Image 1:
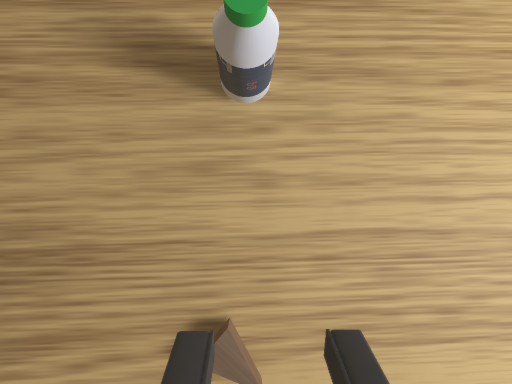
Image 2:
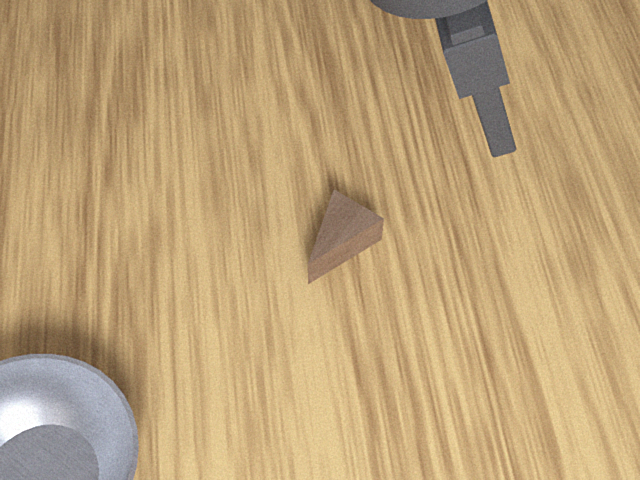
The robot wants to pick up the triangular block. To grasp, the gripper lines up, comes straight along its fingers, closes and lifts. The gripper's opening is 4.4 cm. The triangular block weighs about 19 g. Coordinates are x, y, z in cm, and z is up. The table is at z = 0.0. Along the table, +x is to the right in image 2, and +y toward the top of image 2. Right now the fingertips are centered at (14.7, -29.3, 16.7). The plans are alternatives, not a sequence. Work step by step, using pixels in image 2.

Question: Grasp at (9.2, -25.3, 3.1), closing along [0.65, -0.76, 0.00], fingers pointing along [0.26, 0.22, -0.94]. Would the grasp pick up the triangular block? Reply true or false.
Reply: Open fingertips: (348, 171) and (392, 211)
Their height above the table: 3.1 cm
Way in: clear.
Between the pads: nothing. They close 0.6 cm to the side of it.
Answer: false

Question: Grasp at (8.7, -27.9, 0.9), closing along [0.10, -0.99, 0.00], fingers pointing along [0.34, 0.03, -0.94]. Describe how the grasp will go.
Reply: Open fingertips: (358, 213) and (366, 267)
Their height above the table: 0.9 cm
Way in: a finger hits the triangular block at (341, 199).
Answer: A finger hits the triangular block on the way in.
